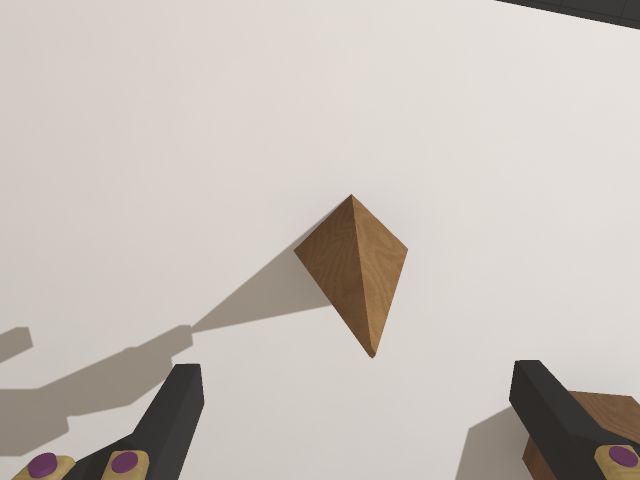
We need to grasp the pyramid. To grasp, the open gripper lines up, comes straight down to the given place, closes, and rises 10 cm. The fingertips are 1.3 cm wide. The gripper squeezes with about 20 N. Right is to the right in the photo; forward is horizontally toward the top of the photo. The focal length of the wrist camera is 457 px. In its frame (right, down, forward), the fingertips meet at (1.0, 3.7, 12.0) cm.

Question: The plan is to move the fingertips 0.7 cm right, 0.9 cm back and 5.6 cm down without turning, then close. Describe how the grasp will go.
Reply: It slips out of the fingers as they lift.

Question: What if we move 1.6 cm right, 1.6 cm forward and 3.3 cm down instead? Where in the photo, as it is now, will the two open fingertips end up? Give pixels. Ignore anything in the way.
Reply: (272, 275) and (526, 273)

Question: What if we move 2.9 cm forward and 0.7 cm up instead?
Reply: (184, 296) and (542, 292)
